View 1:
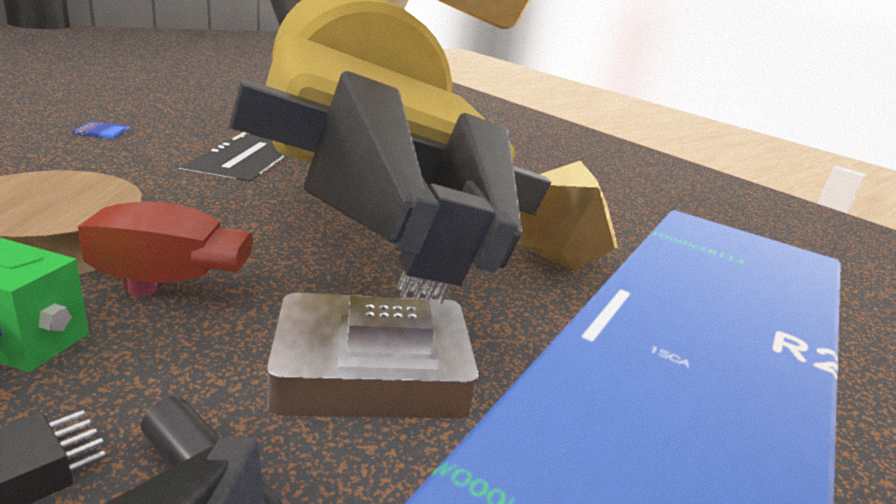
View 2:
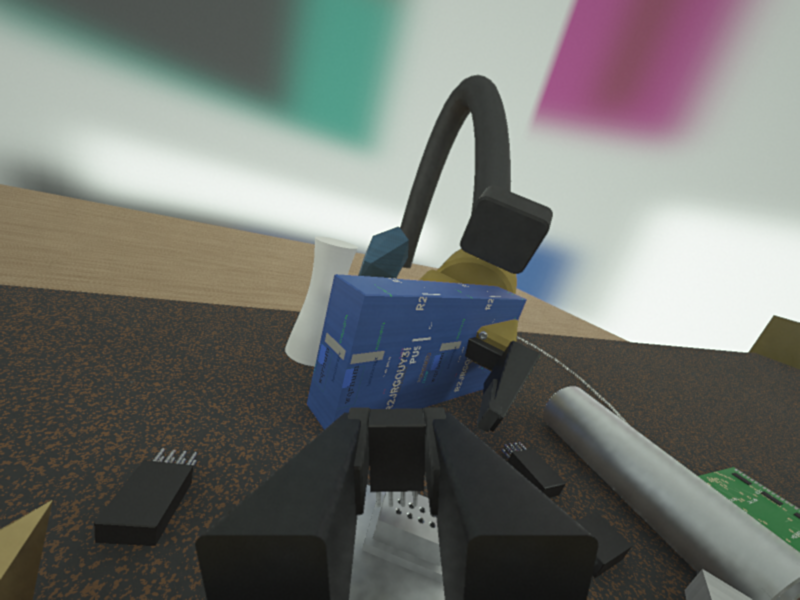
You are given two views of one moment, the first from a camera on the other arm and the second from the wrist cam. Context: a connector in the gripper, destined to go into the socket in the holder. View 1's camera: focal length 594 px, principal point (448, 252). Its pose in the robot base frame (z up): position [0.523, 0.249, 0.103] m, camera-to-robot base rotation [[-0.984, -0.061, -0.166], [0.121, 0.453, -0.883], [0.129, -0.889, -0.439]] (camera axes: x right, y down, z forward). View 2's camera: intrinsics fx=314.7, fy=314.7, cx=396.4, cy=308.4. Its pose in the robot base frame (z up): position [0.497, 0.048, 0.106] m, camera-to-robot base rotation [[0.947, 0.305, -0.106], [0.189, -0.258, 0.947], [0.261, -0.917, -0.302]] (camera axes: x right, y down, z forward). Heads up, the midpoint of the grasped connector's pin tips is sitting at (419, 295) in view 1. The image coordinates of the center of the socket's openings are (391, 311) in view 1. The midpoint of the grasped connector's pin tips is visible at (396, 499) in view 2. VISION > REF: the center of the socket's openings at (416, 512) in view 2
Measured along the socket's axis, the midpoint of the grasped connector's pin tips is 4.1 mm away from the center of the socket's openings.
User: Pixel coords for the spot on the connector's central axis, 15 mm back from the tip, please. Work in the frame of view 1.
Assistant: (442, 244)
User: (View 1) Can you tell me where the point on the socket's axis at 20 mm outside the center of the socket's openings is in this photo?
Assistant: (398, 239)
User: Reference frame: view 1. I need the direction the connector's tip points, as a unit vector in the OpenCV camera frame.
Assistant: [-0.39, 0.84, 0.38]
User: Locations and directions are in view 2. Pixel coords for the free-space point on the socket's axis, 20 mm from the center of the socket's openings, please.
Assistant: (436, 461)
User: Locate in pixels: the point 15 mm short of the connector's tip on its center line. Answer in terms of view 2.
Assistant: (396, 456)
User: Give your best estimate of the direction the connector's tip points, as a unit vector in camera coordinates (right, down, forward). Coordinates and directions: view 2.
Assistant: [0.00, 0.97, 0.26]
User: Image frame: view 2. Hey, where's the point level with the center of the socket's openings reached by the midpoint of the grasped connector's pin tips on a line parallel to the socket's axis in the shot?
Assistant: (393, 509)
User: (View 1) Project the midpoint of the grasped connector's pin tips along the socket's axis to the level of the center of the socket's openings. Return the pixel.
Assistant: (417, 308)
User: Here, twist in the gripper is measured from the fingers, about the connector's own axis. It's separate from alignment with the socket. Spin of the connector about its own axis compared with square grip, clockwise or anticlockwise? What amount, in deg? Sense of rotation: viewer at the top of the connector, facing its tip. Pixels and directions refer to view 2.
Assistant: 1 degree anticlockwise
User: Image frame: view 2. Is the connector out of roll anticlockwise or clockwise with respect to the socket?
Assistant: Anticlockwise
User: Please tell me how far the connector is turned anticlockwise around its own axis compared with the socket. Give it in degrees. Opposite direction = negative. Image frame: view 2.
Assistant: 12
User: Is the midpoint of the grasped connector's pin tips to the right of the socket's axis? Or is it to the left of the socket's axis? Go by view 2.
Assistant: Left
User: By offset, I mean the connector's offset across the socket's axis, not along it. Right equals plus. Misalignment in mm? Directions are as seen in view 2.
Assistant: -6.5 mm
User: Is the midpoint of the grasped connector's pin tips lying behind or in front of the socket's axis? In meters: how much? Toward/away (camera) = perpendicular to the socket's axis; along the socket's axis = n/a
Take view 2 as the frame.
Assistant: 0.0029 m in front
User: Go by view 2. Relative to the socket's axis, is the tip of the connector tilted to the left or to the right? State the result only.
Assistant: Right
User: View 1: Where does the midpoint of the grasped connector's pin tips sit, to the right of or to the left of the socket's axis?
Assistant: Right
